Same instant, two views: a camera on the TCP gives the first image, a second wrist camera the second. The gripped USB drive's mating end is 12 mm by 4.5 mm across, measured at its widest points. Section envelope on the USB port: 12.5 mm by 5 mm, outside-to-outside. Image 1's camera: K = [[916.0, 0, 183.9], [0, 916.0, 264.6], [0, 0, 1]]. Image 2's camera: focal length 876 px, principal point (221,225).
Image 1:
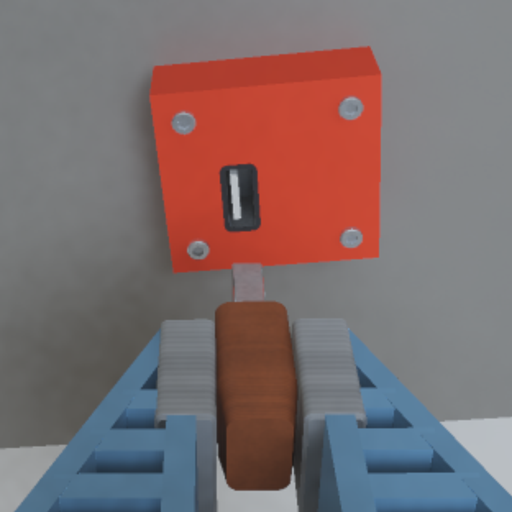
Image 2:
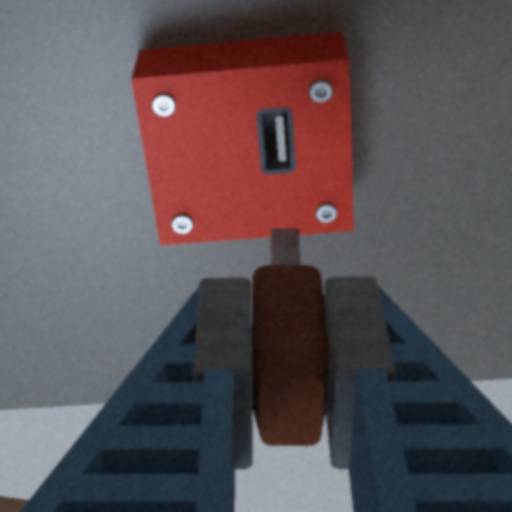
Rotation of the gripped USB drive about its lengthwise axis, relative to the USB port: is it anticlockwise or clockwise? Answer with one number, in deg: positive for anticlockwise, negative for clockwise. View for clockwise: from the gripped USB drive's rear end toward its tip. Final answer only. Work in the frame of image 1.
-5

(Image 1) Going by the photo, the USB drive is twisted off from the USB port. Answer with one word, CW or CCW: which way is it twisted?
CW

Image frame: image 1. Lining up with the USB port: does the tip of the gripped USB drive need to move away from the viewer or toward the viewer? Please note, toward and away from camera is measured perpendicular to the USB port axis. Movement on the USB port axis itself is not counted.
away

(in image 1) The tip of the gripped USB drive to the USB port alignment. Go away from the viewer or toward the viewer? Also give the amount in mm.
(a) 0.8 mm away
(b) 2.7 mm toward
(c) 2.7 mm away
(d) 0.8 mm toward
c

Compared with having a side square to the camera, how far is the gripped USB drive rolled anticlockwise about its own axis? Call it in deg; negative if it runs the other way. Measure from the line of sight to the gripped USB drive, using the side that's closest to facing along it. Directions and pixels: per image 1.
-4
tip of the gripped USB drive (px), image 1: (246,294)
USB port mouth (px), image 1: (240,198)
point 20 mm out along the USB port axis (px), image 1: (244,256)
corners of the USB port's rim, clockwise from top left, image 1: (224,170), (251,168), (255,225), (229,227)
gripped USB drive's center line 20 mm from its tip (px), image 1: (253,379)
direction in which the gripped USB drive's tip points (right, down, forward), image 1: [0.01, -0.55, 0.83]
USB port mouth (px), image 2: (276,141)
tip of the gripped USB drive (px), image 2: (284,257)
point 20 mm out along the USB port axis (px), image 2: (280,195)
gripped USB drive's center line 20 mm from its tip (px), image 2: (287,339)
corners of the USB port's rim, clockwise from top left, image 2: (261,113), (287,111), (291,168), (266,170)
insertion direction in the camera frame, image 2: [0.02, -0.55, 0.83]
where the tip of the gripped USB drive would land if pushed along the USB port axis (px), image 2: (277,153)
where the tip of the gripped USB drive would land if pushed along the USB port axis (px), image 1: (239,186)
